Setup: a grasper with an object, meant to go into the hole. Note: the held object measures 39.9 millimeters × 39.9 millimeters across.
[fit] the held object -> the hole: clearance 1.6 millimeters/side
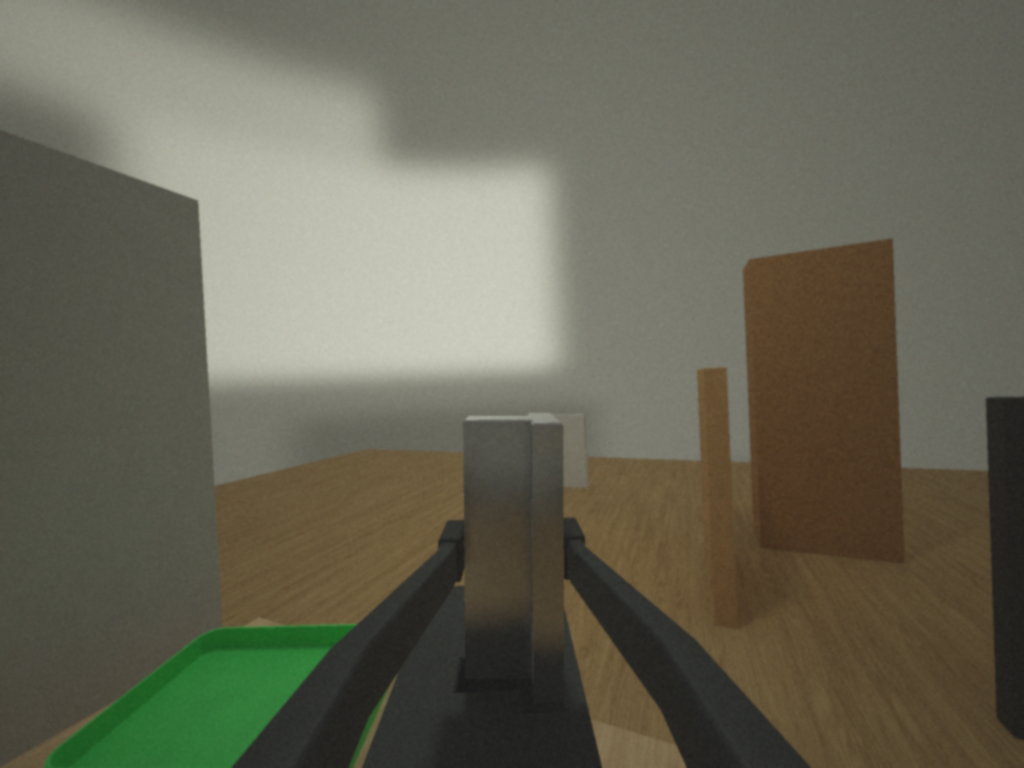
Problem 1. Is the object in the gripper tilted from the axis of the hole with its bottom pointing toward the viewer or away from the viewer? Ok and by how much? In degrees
1° away
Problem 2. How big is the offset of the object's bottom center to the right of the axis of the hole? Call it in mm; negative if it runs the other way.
2.6
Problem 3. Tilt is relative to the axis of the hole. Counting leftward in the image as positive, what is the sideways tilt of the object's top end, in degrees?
-2°
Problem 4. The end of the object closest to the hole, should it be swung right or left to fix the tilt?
It should be swung right.
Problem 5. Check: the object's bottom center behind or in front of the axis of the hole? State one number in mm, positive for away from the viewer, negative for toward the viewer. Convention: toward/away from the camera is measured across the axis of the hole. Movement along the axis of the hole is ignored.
0.0
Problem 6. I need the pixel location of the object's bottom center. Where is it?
[512, 666]
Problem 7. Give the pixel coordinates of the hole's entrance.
[507, 671]
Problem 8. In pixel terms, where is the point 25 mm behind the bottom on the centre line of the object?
[512, 610]
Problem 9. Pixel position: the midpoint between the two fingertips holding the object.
[511, 537]
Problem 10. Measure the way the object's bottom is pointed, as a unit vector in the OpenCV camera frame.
[0.01, 1.00, 0.02]
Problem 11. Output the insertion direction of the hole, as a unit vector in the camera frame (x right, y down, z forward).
[0.05, 1.00, 0.01]
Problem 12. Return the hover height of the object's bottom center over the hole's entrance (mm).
2.2
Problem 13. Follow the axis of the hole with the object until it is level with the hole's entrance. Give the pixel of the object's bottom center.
[512, 671]
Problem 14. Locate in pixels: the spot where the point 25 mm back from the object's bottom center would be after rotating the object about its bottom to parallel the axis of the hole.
[509, 610]
